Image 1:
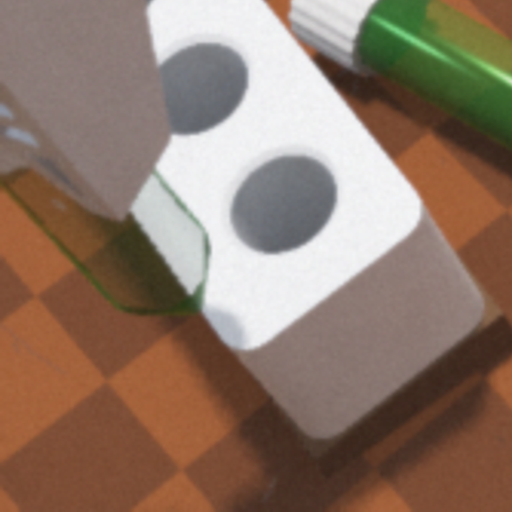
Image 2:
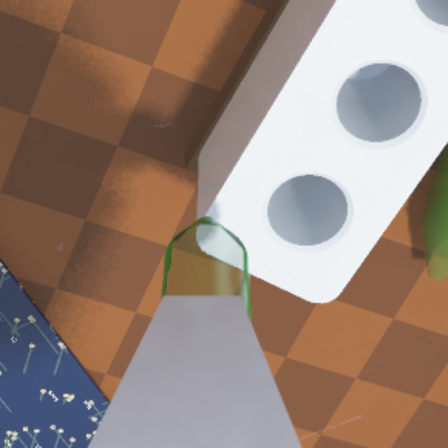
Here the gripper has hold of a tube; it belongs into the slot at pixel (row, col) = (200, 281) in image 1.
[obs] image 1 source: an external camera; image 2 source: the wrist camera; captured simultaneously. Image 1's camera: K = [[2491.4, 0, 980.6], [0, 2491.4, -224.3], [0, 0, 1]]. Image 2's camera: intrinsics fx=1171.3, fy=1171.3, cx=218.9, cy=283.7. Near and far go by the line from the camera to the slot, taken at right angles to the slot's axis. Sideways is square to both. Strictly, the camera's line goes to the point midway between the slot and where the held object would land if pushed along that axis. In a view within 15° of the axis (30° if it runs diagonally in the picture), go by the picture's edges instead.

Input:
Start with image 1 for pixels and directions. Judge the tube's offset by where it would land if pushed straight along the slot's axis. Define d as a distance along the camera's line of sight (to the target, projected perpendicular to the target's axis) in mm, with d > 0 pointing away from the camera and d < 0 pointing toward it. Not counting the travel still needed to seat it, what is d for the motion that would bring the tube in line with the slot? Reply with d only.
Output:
8
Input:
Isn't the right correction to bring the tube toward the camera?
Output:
No
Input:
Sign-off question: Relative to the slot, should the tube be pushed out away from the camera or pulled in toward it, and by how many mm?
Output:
Out away from the camera, 8 mm
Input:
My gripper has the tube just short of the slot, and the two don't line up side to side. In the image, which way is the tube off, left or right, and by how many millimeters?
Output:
Left, 17 mm
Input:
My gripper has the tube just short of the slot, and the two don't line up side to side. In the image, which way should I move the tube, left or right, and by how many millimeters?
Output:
Right, 17 mm
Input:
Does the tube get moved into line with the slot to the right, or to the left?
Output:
right
